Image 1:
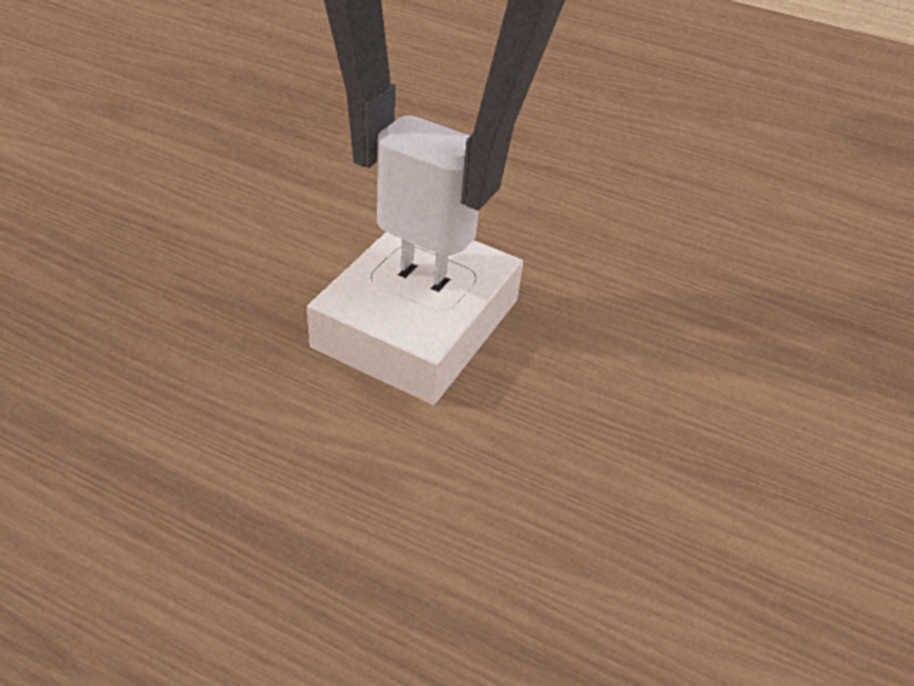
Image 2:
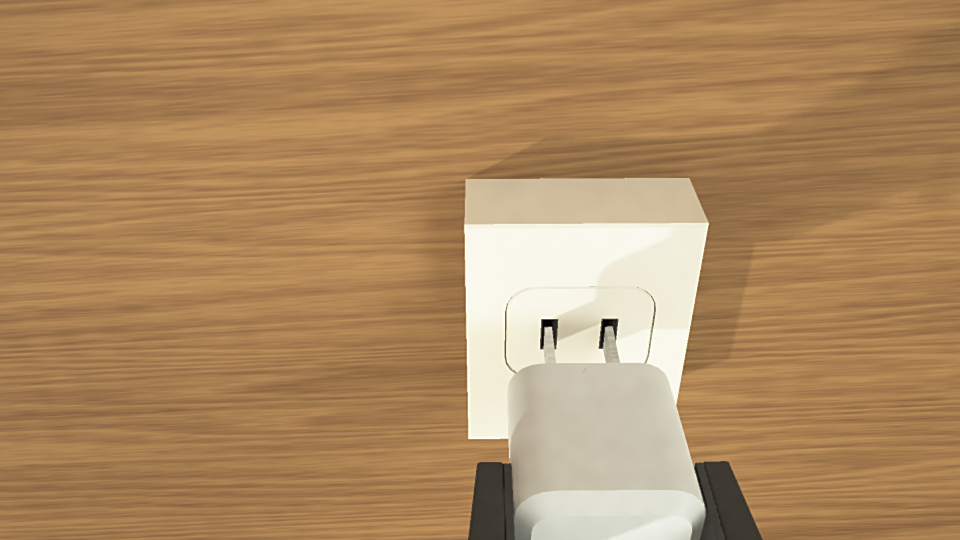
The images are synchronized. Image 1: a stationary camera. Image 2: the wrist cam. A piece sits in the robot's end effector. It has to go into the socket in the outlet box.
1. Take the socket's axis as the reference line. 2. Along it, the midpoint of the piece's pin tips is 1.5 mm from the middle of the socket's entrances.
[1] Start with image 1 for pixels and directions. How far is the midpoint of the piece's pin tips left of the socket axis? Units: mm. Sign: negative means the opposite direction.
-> 0
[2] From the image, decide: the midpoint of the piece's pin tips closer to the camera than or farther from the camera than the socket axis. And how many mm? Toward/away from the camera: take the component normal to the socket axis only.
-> farther, 1 mm
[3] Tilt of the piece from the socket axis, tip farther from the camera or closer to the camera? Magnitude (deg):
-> 0°
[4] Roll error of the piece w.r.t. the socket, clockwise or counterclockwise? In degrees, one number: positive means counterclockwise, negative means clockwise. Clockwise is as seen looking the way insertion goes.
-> 0
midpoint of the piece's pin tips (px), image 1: (423, 272)
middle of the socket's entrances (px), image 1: (424, 277)
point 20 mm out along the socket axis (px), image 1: (426, 228)
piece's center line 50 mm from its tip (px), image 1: (431, 140)
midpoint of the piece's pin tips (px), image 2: (577, 337)
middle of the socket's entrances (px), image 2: (578, 334)
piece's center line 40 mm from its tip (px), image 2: (601, 485)
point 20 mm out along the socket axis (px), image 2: (588, 399)
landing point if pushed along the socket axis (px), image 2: (576, 332)
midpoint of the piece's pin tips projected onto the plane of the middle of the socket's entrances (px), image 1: (423, 275)
